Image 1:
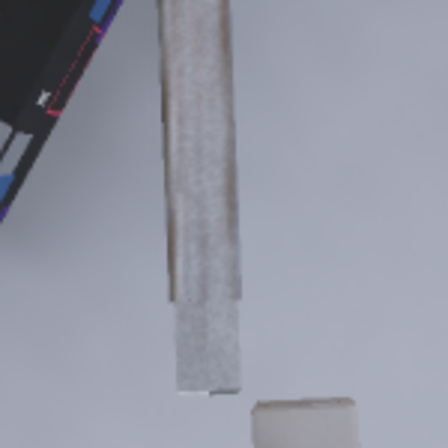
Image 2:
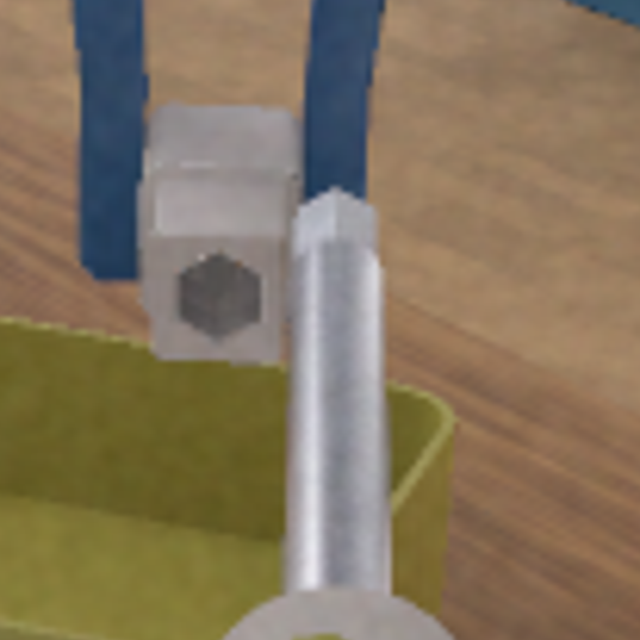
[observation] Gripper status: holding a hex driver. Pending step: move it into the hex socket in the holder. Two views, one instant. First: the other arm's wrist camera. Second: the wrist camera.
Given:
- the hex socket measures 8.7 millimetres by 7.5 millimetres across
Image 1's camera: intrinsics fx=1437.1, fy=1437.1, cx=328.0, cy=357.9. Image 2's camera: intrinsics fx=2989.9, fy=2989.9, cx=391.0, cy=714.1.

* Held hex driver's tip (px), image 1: (209, 394)
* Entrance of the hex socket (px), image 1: (304, 402)
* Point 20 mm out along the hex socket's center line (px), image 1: (295, 226)
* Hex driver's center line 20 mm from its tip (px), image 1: (202, 208)
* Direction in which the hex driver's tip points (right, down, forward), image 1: [0.04, 1.00, 0.01]
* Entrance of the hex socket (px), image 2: (218, 299)
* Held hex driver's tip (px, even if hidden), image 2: (336, 225)
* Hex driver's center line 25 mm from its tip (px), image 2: (337, 367)
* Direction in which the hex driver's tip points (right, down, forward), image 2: [-0.02, -0.59, 0.81]
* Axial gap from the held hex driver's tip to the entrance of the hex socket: 0.18 cm
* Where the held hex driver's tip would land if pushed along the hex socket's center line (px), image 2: (336, 216)
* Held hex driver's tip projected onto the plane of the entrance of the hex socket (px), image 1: (210, 411)
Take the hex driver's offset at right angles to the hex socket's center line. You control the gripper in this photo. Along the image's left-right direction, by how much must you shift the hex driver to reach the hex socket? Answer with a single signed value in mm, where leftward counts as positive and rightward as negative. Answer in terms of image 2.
+10.4 mm
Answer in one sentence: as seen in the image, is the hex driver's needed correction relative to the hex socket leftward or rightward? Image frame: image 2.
Its needed correction is leftward.
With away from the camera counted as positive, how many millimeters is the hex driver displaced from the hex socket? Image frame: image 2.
-8.2 mm
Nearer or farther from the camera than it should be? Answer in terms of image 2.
nearer
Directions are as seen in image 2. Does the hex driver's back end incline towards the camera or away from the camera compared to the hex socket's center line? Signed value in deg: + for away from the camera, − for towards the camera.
1
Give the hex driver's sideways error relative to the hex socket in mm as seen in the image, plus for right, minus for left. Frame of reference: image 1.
-10.4 mm
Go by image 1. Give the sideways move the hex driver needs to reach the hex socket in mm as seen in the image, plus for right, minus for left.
+10.4 mm
